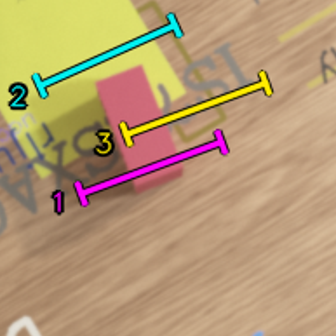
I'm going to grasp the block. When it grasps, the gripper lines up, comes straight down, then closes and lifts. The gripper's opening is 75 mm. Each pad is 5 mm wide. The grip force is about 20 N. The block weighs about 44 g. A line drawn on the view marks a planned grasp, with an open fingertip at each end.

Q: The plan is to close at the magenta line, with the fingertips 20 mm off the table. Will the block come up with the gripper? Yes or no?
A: Yes
